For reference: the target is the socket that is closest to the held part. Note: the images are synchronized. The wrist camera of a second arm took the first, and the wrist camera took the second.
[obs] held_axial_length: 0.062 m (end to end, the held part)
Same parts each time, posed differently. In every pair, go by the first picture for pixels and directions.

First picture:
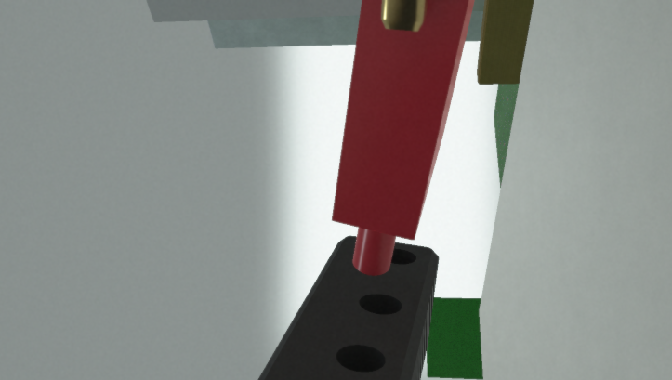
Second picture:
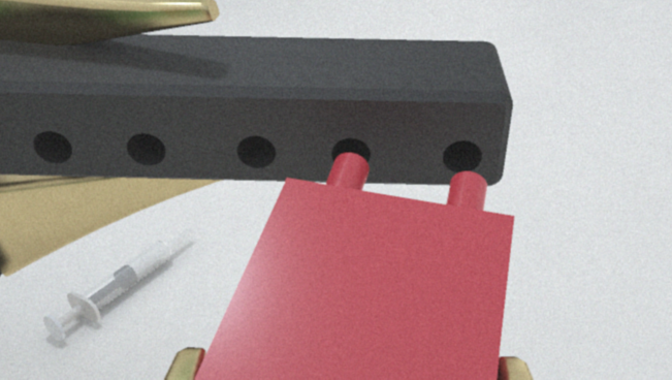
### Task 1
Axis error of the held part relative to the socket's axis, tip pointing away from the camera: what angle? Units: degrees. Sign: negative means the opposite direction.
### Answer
13

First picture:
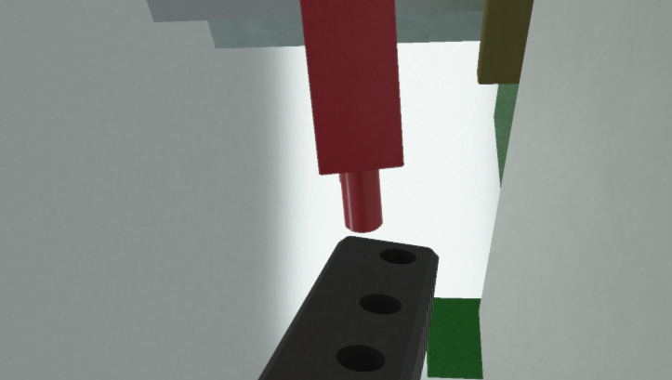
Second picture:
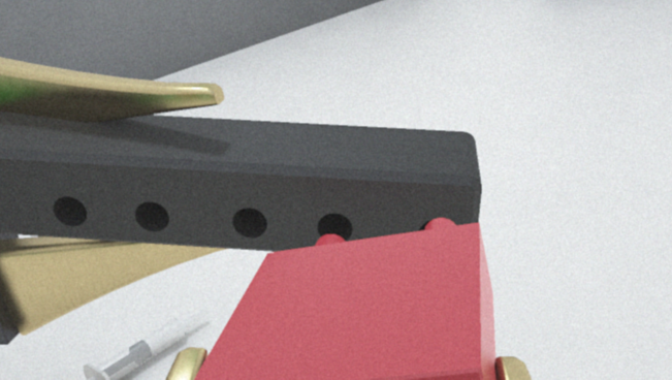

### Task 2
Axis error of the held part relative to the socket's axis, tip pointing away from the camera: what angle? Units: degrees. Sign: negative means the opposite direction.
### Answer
3

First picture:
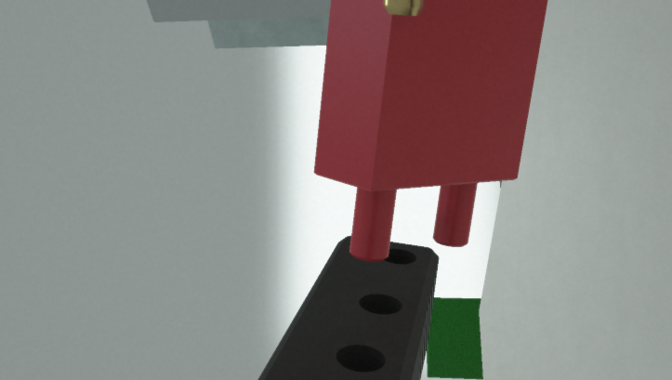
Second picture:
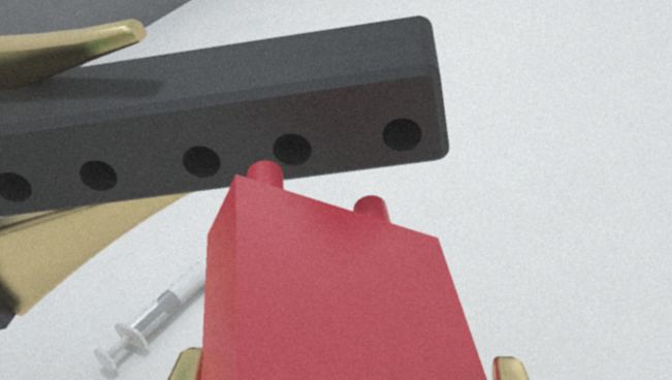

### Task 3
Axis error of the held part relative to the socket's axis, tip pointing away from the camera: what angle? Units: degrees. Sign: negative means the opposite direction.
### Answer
-8
